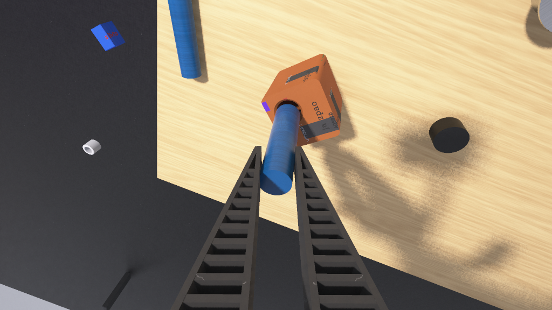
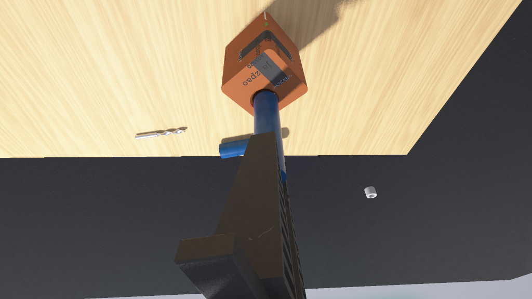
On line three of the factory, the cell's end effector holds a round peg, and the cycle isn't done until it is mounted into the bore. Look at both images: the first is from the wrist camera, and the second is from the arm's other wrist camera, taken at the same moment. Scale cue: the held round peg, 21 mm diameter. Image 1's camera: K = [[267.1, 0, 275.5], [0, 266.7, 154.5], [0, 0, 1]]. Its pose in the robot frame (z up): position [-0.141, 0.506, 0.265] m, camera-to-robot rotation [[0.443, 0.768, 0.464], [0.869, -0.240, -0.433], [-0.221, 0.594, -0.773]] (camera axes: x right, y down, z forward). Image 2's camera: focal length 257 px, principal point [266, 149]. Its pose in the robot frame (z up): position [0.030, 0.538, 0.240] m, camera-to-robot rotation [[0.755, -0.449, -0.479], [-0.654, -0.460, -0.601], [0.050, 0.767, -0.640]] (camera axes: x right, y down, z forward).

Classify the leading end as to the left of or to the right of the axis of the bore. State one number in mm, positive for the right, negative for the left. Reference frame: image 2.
1.1
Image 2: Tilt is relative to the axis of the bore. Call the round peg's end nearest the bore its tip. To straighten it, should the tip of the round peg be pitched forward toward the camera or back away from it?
The tip should be pitched forward toward the camera.
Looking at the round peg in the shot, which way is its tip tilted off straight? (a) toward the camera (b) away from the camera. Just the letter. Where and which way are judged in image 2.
b
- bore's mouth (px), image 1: [288, 112]
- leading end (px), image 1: [287, 115]
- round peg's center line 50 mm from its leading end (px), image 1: [281, 149]
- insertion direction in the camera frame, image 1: [0.22, -0.59, 0.77]
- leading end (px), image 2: [266, 101]
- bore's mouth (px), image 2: [264, 100]
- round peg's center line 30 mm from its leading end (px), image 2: [267, 123]
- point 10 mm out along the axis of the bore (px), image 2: [265, 108]
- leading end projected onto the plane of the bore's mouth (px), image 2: [265, 100]
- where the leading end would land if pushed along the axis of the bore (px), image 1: [288, 114]
